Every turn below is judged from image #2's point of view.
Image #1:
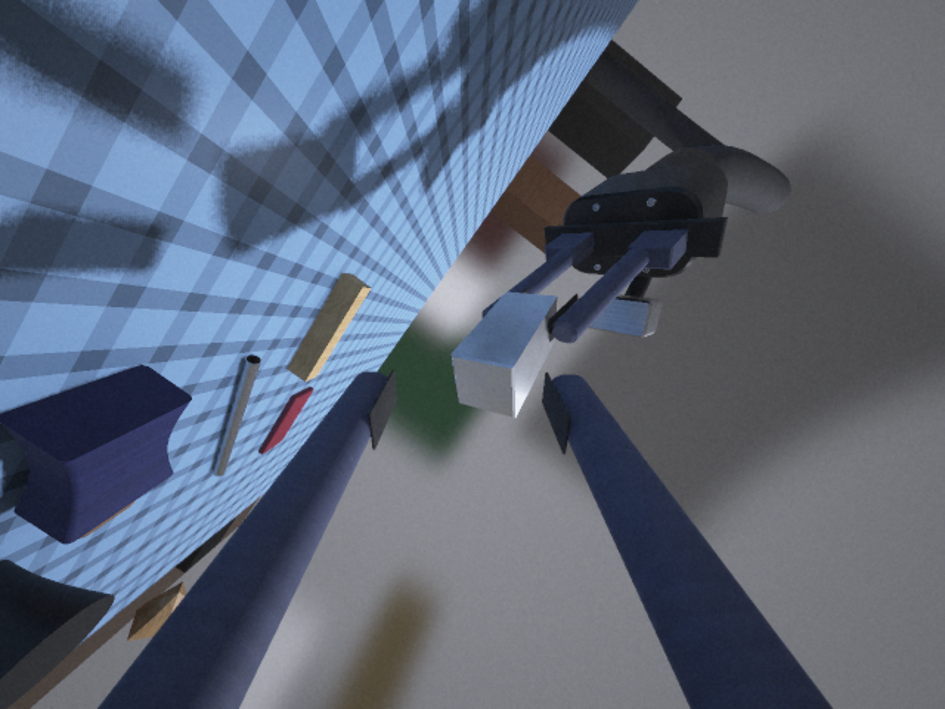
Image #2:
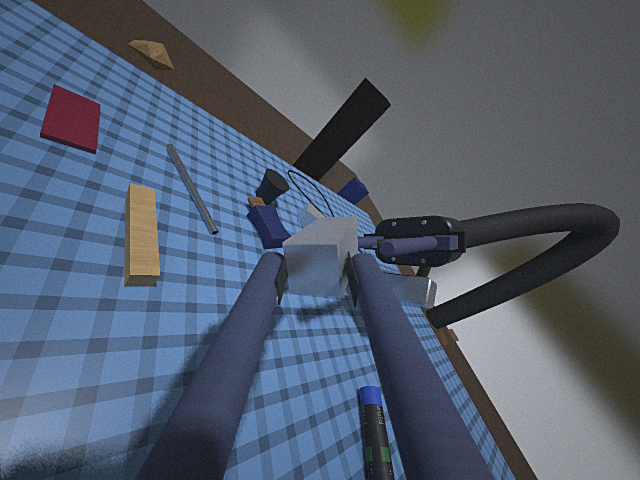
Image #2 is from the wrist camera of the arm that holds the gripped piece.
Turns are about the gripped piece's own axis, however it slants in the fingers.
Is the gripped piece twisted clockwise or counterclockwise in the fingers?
Counterclockwise
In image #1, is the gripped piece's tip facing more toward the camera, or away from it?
Toward
